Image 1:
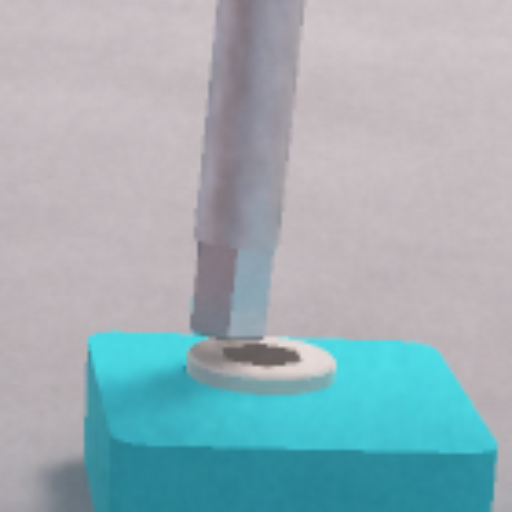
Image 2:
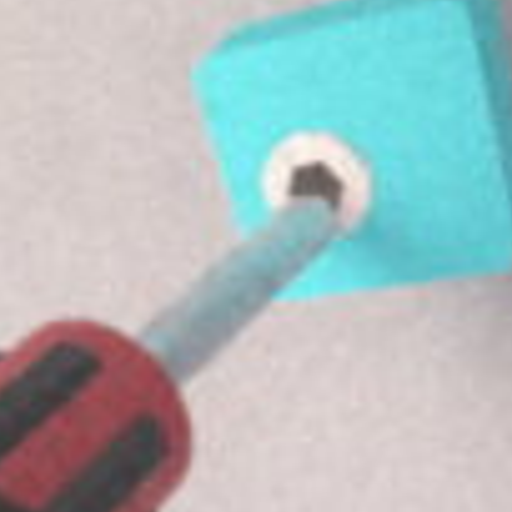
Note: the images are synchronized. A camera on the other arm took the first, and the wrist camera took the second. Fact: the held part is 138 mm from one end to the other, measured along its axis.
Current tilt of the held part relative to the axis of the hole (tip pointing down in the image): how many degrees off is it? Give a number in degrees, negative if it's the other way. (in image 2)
1.3
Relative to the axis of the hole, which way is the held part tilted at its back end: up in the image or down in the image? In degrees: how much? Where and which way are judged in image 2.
Up, 1.3°
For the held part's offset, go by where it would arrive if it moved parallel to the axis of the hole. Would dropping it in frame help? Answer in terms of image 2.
No
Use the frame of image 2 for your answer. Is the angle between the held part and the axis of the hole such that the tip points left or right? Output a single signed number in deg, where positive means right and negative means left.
6.5
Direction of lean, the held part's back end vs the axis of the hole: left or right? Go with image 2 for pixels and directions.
Left
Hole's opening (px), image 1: (261, 354)
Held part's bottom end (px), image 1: (226, 335)
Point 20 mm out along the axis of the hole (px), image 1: (272, 171)
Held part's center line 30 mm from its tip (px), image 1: (256, 52)
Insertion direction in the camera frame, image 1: [-0.09, 0.92, 0.39]
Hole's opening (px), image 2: (315, 189)
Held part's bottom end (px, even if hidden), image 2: (312, 219)
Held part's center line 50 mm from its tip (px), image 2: (145, 373)
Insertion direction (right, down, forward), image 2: [0.41, -0.59, 0.69]
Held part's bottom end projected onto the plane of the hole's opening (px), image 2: (316, 214)
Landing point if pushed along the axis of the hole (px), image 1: (225, 351)
